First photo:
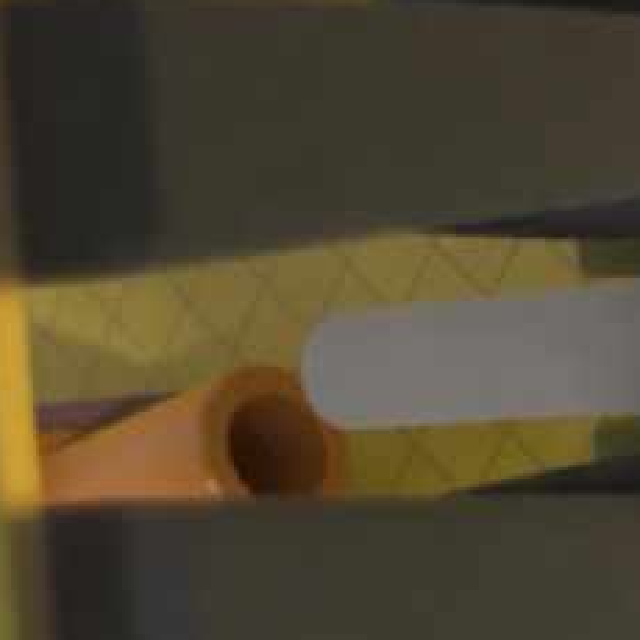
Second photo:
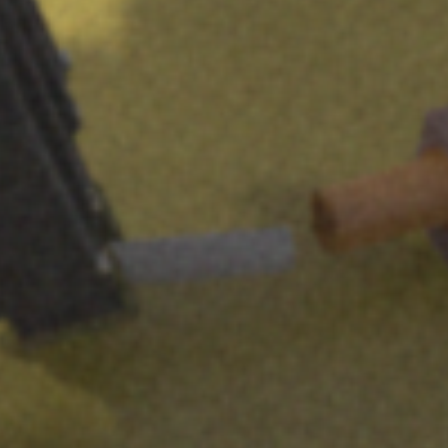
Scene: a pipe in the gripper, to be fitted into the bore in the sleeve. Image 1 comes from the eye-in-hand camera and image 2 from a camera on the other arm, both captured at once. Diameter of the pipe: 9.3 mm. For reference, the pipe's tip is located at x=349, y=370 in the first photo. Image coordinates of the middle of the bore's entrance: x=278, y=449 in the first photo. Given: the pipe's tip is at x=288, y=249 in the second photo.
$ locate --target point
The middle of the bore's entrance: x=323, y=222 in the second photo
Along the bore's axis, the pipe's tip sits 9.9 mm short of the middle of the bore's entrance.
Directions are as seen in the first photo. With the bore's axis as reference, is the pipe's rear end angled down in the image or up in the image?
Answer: Down

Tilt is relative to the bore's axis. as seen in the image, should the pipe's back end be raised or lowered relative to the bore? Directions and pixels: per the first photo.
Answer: it should be raised.

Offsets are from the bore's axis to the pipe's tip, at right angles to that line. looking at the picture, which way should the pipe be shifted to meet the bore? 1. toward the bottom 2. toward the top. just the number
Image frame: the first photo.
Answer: 1

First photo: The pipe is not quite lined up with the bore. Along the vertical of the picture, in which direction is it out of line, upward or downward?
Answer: Upward

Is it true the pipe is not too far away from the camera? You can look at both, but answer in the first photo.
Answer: No

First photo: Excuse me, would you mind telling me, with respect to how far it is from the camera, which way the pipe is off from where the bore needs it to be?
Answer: Too far from the camera
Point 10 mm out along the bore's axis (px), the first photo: x=357, y=416
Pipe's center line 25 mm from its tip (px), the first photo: x=580, y=351
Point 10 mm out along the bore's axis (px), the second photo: x=280, y=235
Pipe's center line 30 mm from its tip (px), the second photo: x=145, y=261
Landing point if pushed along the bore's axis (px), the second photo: x=331, y=236
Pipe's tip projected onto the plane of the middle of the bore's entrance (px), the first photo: x=271, y=404

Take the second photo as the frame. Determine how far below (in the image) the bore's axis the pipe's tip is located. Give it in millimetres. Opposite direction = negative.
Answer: 3

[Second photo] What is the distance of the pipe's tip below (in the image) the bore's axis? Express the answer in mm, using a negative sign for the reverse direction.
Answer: 3
